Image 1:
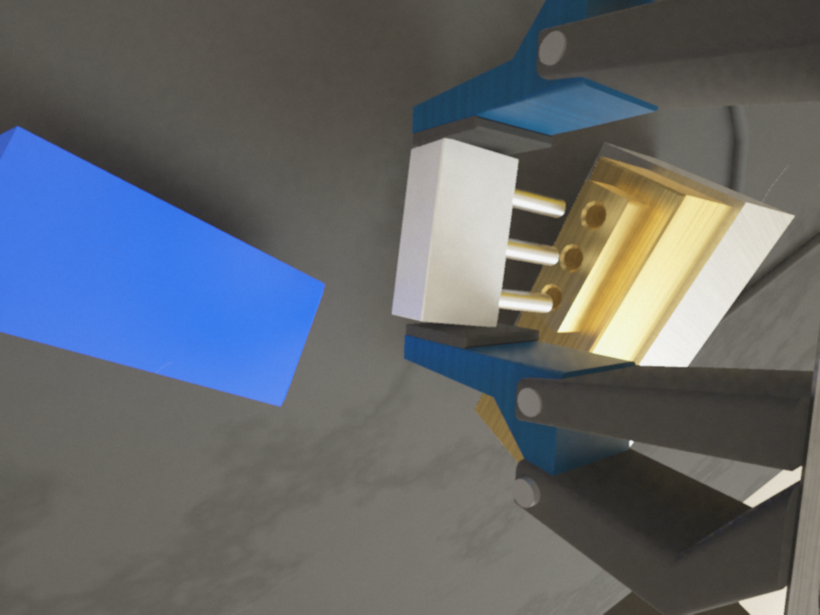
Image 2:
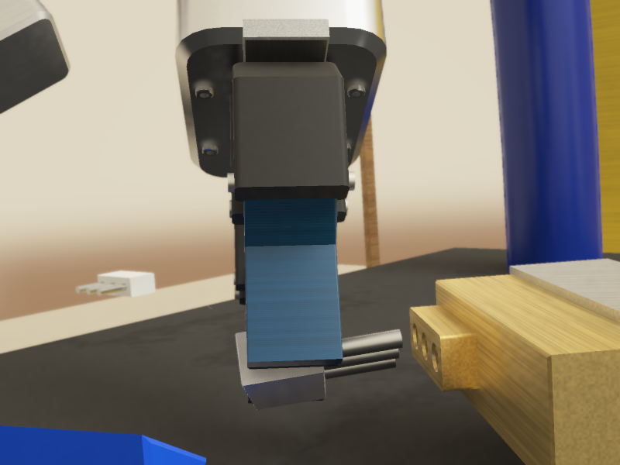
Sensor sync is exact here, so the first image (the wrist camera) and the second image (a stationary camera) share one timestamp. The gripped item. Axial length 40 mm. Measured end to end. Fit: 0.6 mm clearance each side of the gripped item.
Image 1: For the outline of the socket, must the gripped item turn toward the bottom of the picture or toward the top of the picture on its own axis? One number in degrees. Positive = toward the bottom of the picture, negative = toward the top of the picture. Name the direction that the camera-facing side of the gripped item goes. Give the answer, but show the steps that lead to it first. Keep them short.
Across its leading end, its midline runs from [544, 311] to [559, 199]
Matched to the socket, that would run from [527, 303] to [578, 203]
So it's rolled about 27° toward the top of the picture
So: 27

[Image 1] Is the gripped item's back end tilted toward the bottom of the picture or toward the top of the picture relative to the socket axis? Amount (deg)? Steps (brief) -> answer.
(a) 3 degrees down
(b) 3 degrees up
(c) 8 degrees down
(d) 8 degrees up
Leading end at [551, 256]
30 mm back along its center line: [455, 238]
If it were straight, that would be at [460, 246]
The difference has a component of 8.1 px toward the top of the picture
At about 4.58 px/mm, that's 8.1 / 4.58 = 1.8 mm
Its back end leans asin(1.8 / 30) = 3° that way, so its leading end points toward the bottom of the picture
So: b

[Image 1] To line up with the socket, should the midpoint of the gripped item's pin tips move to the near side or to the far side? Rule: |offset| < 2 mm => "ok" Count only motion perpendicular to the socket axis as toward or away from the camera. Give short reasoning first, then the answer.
Image 1: leading end at [551, 256], socket at [571, 258]
Image 2: leading end at [397, 349], socket at [424, 346]
Let g be the gap along the axis, d the offset away from image 1's camera, and s the offset downward in image 1
s ≈ -0.1 mm
In image 1 it looks 4.7 mm out along the axis: 0.62 g + 0.79 d = 4.7
In image 2 it looks 7.2 mm out along the axis: 0.98 g - 0.03 d - 0.19 s = 7.2
Solving: g = 7.3 mm, d = 0.2 mm
So: ok

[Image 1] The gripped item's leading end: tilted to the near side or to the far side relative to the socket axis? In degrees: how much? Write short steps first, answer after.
If it were straight, the gripped item would be seen about 40° from end-on
It's seen about 45° from end-on
Its back end leans 45 - 40 = 5° to the far side, so its leading end points to the near side
So: 5 degrees to the near side

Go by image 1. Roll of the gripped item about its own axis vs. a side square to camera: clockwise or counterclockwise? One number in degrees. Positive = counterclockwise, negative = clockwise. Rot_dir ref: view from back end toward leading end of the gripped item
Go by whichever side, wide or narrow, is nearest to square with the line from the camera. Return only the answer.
7
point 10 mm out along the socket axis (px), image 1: [545, 255]
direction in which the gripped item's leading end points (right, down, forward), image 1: [0.86, 0.08, 0.50]
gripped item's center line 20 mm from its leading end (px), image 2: [322, 361]
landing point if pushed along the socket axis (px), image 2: [424, 347]
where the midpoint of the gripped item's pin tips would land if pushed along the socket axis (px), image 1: [570, 258]

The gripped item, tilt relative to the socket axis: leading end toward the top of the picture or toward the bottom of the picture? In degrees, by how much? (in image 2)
5 degrees up

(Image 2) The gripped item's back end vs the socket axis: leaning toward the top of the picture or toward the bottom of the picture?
down
